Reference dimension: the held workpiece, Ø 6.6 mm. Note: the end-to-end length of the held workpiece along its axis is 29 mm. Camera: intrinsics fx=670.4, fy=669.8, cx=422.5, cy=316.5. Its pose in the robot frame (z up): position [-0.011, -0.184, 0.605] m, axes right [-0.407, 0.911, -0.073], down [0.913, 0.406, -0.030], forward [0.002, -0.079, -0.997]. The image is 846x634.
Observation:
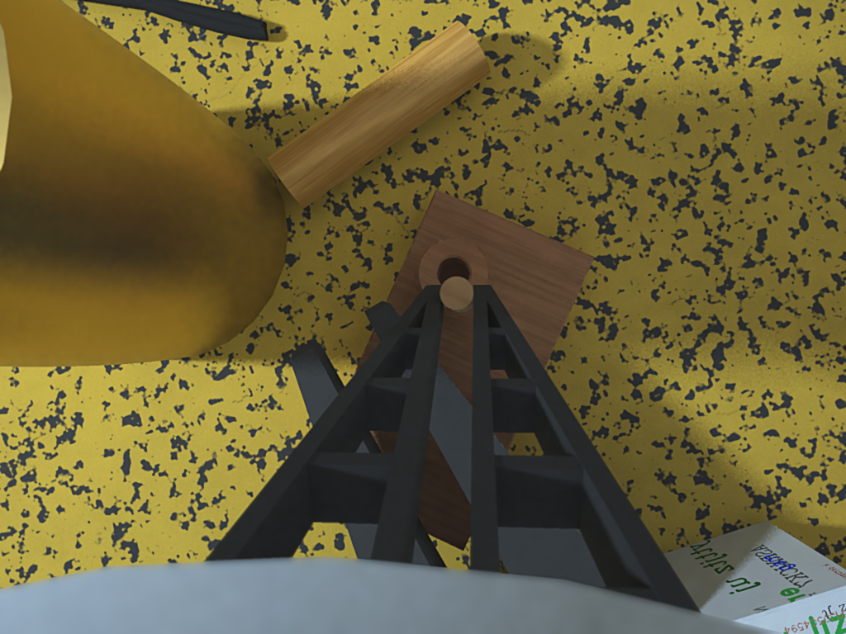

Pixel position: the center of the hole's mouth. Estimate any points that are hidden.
(453, 273)

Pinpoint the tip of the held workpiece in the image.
(460, 298)

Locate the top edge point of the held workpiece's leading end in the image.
(460, 284)

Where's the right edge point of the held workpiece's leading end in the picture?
(473, 298)

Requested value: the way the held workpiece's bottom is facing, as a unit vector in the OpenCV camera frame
[0.08, 0.01, 1.00]

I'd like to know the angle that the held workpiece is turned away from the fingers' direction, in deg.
21°

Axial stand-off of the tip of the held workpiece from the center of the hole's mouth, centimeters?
Unclear from nearly end-on: probably 0.00 to 0.90 cm. A side view would settle it.

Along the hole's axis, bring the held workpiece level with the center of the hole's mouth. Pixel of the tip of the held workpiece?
(460, 298)

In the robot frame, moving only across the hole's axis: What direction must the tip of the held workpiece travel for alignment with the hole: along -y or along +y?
-y

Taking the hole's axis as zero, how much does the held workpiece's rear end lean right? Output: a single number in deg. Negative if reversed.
0

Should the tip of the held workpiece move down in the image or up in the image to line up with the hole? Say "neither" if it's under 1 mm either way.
up

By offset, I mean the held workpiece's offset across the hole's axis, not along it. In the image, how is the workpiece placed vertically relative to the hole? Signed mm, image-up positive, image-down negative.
-6.3 mm

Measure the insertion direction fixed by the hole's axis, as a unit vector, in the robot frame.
[0.00, 0.00, -1.00]

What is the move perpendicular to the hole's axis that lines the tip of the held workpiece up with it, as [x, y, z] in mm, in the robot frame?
[-5.0, -4.1, 0.0]

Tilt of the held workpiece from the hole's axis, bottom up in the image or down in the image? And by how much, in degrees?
up, 1°
